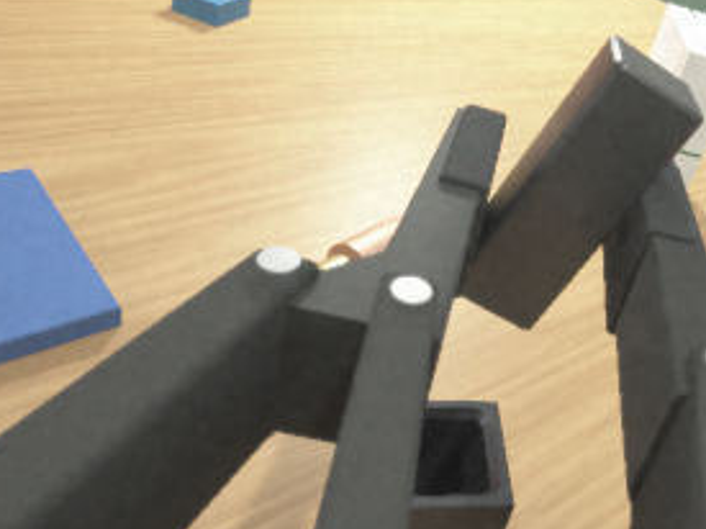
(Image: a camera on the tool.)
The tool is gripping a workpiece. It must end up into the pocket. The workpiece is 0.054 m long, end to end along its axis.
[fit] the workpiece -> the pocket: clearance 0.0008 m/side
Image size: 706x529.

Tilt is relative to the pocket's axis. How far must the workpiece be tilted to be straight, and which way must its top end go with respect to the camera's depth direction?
6 degrees, top end toward the camera

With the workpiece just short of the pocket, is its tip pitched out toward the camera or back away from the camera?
Out toward the camera

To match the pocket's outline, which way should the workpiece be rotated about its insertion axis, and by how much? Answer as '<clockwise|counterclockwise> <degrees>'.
counterclockwise 14

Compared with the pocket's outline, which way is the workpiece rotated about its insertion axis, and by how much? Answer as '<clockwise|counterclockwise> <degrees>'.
clockwise 14

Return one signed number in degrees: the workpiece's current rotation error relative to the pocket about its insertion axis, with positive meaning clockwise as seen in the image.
14

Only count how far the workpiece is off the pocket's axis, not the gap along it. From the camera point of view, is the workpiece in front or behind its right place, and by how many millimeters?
Behind, 2.0 mm

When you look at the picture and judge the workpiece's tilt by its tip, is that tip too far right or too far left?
The tip is too far left.

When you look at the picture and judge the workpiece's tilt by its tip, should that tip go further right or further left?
The tip should go further right.

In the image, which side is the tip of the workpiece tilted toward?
Left
